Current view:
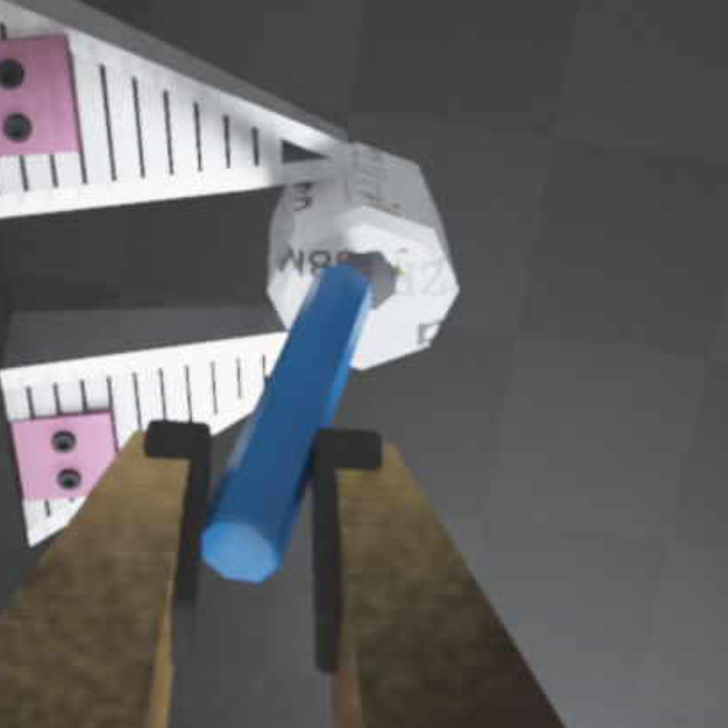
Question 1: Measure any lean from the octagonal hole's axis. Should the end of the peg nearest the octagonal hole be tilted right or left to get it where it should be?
left

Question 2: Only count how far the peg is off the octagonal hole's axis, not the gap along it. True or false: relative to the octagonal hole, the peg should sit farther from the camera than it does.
True

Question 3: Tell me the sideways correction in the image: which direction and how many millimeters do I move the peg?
Right, 3 mm
